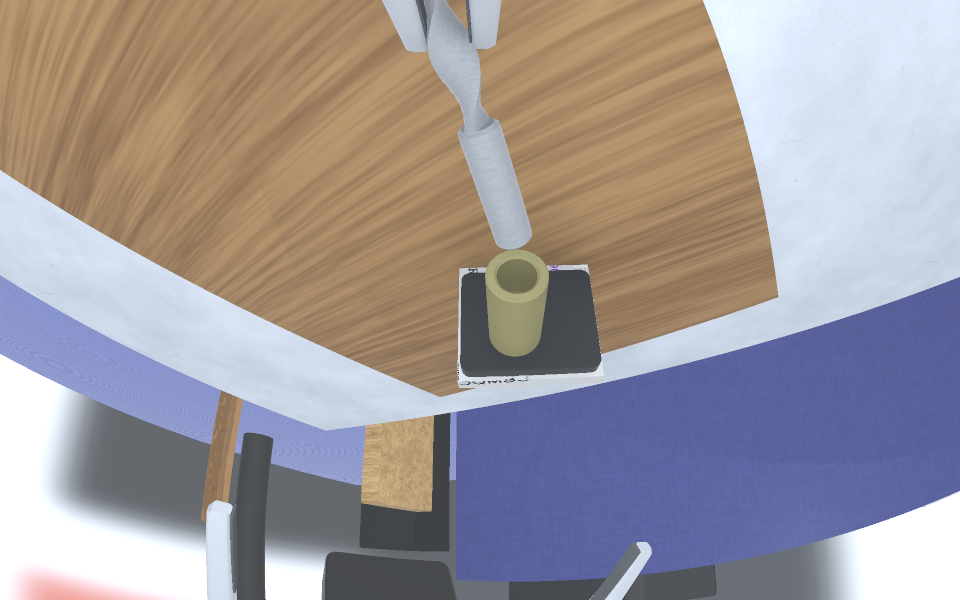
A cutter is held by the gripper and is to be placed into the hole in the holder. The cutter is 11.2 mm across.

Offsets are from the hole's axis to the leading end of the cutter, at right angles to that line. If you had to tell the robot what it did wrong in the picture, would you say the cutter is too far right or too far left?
I'd say it's too far left.
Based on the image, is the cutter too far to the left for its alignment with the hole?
Yes
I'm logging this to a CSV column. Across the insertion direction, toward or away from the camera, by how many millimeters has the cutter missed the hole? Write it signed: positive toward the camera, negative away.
-1
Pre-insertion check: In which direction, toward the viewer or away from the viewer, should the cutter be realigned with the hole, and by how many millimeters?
Toward the viewer, 1 mm
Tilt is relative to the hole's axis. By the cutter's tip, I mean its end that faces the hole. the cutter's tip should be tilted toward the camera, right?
no
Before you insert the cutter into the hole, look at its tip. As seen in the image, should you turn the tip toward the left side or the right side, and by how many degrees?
The left side, 15.2 degrees
